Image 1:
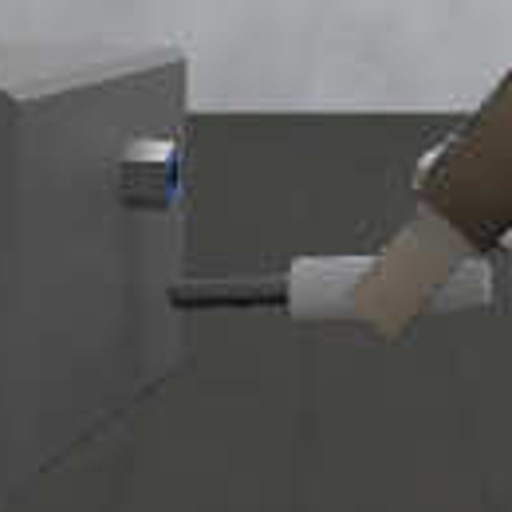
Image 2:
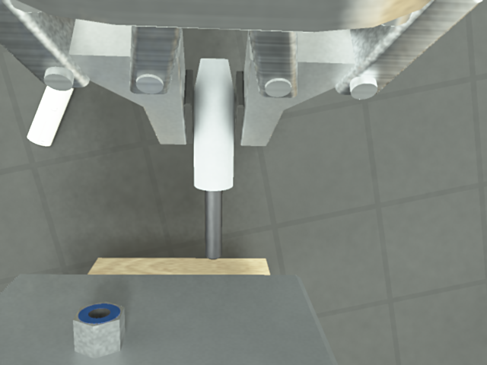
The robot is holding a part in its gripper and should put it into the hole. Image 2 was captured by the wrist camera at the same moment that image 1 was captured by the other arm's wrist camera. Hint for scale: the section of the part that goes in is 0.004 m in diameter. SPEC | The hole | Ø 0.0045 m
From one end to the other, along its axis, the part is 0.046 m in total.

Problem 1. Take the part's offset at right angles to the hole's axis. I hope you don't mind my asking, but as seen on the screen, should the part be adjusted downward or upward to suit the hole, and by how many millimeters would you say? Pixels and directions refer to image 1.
Upward, 17.5 mm

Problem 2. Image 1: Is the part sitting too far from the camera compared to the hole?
No

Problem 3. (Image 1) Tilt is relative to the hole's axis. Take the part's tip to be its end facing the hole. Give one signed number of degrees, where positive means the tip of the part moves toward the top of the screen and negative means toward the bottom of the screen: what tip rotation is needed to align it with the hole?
4.2
